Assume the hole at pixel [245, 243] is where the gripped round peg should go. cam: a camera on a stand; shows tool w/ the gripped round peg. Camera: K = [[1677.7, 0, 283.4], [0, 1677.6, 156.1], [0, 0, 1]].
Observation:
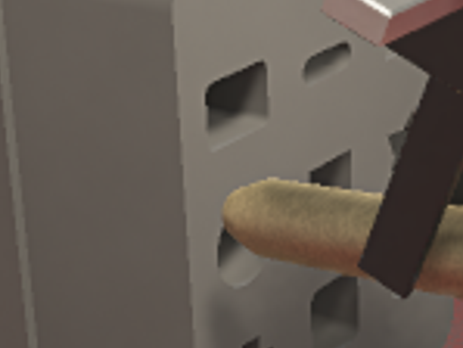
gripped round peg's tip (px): (242, 213)
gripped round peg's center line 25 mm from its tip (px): (312, 225)
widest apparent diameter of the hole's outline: 89 px
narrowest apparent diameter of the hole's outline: 51 px
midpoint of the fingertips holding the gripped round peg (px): (416, 258)
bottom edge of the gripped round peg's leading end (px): (236, 237)
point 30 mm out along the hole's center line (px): (349, 271)
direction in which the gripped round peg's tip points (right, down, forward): [-0.59, -0.08, 0.80]
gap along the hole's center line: 18.7 mm
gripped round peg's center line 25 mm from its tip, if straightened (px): (337, 237)
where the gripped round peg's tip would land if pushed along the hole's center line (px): (176, 196)
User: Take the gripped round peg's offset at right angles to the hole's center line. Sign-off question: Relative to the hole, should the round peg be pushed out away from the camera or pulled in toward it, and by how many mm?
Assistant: Out away from the camera, 30.6 mm
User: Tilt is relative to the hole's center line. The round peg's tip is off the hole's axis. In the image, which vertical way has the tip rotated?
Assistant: Down
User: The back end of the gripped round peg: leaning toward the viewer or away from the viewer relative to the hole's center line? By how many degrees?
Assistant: toward, 19°
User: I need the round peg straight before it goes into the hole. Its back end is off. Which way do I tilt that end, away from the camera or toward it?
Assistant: Away from the camera.
